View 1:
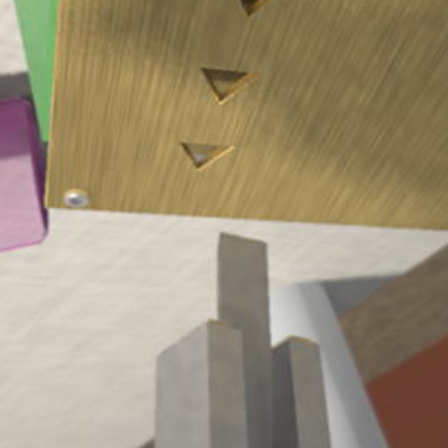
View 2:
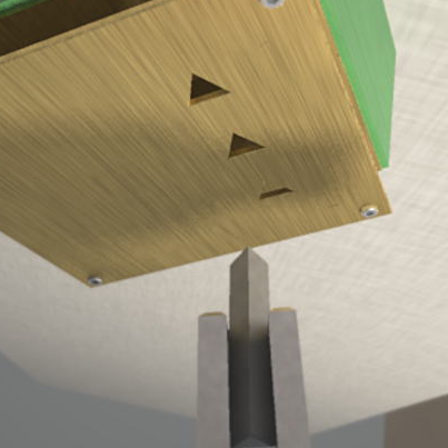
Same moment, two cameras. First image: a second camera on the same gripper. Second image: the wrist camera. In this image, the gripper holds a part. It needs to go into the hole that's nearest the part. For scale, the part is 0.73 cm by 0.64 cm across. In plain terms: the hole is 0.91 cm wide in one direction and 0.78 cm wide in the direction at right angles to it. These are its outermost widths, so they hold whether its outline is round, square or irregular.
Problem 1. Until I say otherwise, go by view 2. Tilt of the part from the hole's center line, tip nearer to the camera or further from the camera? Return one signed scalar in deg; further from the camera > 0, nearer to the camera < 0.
6
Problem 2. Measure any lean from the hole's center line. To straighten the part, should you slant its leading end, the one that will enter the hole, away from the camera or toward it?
toward
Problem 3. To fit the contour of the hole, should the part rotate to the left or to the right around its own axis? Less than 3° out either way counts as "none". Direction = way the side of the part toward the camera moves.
left
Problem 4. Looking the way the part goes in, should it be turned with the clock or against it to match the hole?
Against it
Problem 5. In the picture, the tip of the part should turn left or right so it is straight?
left
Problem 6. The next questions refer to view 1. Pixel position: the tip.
[234, 240]
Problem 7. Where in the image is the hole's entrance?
[226, 82]
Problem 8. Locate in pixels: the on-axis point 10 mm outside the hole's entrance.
[229, 136]
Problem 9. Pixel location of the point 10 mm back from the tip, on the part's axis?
[235, 318]
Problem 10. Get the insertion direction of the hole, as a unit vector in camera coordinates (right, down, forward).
[-0.08, -0.76, 0.64]
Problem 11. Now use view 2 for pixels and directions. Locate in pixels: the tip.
[248, 256]
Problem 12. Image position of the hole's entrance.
[242, 147]
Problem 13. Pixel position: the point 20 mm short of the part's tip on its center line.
[250, 363]
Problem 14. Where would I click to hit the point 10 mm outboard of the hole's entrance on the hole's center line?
[244, 184]
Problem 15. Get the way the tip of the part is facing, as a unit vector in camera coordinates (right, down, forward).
[-0.04, -0.69, 0.72]
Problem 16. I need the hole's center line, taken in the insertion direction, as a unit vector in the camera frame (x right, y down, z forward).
[-0.08, -0.76, 0.64]
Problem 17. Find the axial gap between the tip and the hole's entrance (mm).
26.5 mm
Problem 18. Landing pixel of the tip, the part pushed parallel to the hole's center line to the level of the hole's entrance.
[242, 146]
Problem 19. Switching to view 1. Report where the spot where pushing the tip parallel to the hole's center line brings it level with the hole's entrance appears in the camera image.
[226, 82]
